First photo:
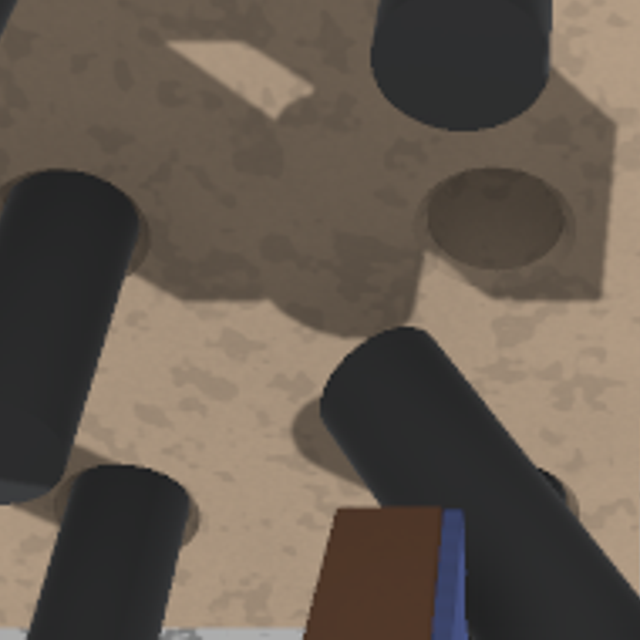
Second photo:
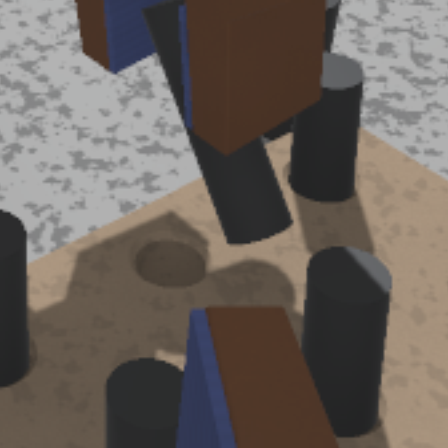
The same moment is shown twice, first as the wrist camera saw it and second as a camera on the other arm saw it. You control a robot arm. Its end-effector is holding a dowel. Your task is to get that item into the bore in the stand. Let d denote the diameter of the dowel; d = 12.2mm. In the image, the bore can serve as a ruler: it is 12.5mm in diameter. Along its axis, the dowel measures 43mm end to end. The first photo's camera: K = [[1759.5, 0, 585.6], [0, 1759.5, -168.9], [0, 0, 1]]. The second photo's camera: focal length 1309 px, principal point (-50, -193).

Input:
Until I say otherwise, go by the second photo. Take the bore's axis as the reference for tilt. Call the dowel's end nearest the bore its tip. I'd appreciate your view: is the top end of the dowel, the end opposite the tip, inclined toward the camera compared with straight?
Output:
No

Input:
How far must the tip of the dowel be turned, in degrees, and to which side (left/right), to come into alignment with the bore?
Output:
23.1 degrees, left

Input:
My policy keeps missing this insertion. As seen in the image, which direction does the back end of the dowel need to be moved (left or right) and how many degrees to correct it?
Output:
Right, 23.1 degrees

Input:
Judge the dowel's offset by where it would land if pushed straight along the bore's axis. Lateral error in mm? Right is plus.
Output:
15.3 mm

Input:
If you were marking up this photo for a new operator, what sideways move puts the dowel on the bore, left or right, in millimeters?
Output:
Left, 15.3 mm
